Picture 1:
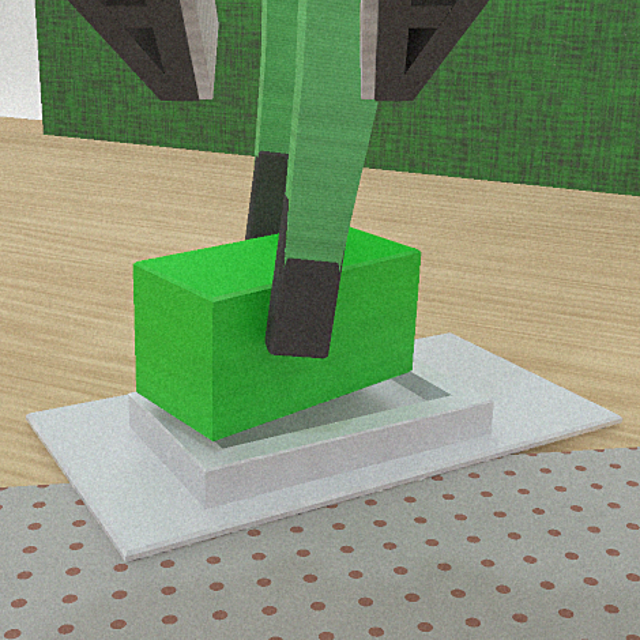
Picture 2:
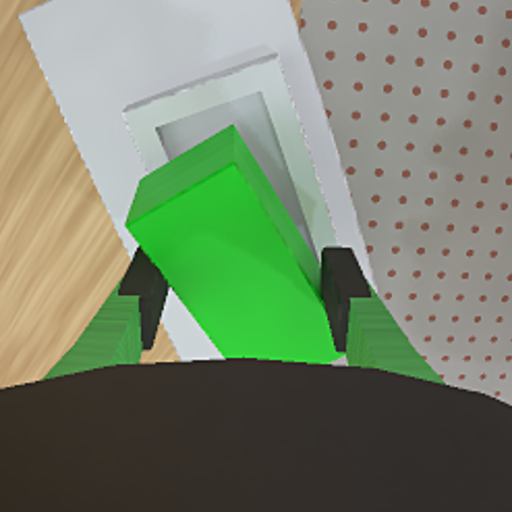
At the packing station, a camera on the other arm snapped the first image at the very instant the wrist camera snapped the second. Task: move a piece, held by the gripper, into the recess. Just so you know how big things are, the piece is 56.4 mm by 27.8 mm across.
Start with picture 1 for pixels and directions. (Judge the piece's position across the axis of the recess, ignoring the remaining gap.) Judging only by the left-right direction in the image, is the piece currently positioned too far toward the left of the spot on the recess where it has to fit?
Yes
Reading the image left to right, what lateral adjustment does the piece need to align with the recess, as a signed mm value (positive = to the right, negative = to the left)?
+7 mm
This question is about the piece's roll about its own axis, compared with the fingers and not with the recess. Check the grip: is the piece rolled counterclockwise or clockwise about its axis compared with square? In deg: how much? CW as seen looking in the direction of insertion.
counterclockwise, 31.0 deg
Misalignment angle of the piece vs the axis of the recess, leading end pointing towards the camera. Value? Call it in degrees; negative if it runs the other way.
-2.0
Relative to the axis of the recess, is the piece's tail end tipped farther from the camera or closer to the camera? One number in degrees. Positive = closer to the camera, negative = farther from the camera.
2.0
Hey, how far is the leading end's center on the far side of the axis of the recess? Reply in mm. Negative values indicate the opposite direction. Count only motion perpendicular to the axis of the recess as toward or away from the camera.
-1
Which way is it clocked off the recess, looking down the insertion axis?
Counterclockwise
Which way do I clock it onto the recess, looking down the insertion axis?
Clockwise
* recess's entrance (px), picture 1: (311, 396)
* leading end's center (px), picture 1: (279, 383)
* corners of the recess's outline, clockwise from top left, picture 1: (167, 397), (382, 355), (452, 395), (222, 448)
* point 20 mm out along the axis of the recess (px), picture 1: (313, 311)
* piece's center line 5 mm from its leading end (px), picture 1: (280, 362)
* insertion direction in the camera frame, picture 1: [-0.03, 0.95, 0.30]
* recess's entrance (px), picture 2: (244, 207)
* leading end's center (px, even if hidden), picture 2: (242, 236)
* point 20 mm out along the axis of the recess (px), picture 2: (244, 240)
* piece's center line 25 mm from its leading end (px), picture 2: (245, 283)
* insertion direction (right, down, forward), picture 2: [0.02, -0.52, 0.85]
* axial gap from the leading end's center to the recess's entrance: 3 mm
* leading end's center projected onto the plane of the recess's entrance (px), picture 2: (242, 231)
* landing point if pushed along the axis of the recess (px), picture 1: (279, 397)
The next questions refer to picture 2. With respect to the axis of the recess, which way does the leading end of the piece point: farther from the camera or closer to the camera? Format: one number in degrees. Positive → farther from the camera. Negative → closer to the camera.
0.6
